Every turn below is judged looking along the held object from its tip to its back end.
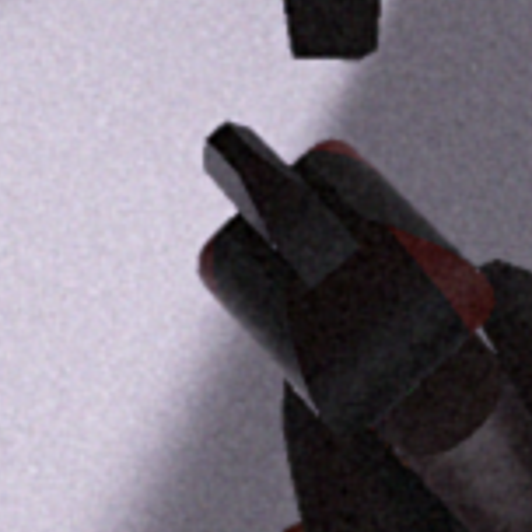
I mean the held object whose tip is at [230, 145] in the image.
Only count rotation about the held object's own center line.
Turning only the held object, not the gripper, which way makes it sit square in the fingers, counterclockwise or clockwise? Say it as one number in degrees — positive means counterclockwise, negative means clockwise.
-18
